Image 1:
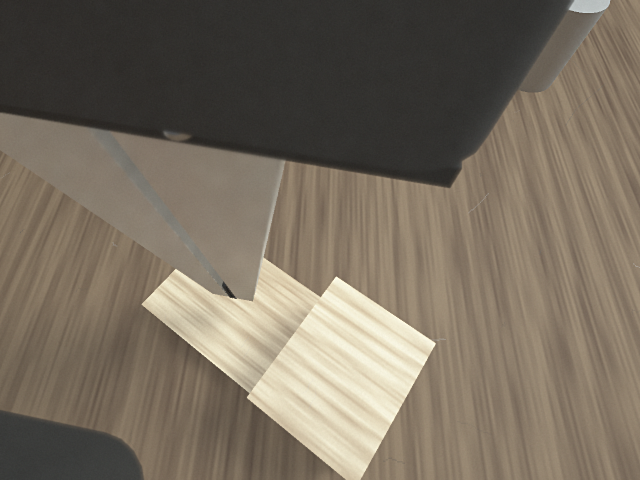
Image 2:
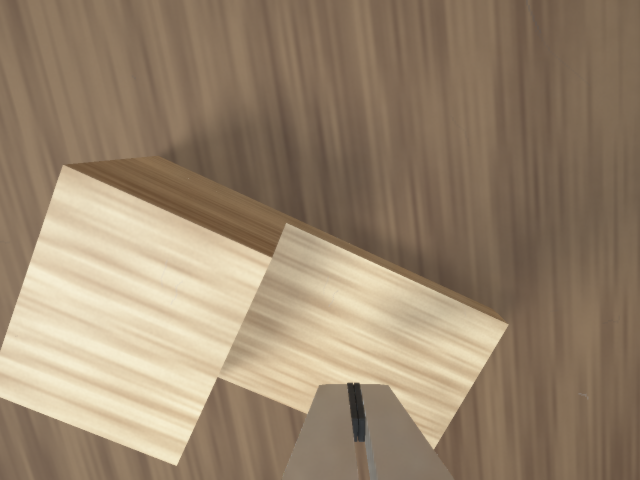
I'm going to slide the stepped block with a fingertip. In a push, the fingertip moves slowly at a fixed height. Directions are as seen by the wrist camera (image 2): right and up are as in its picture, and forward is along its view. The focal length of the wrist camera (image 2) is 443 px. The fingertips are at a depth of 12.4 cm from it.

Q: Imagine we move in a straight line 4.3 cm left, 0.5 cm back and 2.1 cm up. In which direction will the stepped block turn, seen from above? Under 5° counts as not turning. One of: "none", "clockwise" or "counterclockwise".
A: none
